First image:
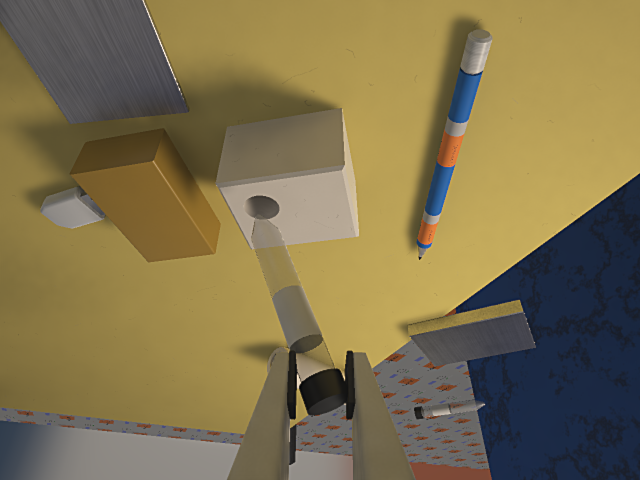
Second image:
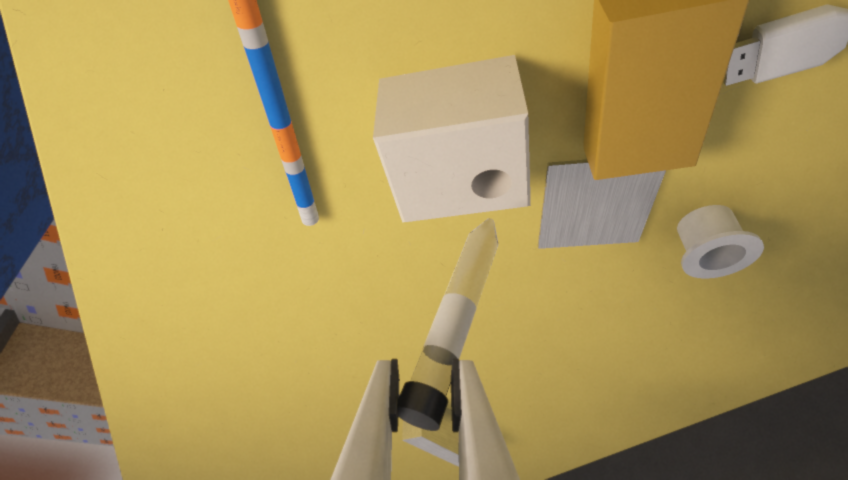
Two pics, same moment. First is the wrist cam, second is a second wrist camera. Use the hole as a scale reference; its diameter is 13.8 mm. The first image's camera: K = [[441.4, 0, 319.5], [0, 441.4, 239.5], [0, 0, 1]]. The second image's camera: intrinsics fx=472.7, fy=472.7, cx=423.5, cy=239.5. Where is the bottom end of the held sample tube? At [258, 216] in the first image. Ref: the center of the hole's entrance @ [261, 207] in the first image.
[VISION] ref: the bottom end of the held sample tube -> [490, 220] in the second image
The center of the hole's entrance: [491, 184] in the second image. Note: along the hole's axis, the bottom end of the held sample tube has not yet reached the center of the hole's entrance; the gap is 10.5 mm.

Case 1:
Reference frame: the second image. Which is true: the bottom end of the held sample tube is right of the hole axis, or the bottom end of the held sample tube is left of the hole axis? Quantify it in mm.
left, 2 mm
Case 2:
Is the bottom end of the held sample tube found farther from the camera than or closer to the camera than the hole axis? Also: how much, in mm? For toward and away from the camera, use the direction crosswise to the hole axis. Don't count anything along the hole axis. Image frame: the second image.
farther, 7 mm
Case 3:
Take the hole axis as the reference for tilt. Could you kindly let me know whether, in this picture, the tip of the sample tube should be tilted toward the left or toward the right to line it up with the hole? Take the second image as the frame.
The tip should be tilted toward the left.
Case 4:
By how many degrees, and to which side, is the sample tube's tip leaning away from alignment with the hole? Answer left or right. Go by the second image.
20.0 degrees, right
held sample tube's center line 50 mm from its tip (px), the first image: [304, 338]
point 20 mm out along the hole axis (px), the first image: [257, 249]
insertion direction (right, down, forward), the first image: [0.00, -0.79, 0.61]
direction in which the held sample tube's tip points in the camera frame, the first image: [-0.35, -0.74, 0.58]
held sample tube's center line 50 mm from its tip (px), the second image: [442, 349]
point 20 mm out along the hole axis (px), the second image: [497, 229]
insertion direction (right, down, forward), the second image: [0.00, -0.78, 0.63]
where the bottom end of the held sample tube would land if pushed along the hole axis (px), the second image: [487, 198]
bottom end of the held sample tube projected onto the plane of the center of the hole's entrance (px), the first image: [261, 195]
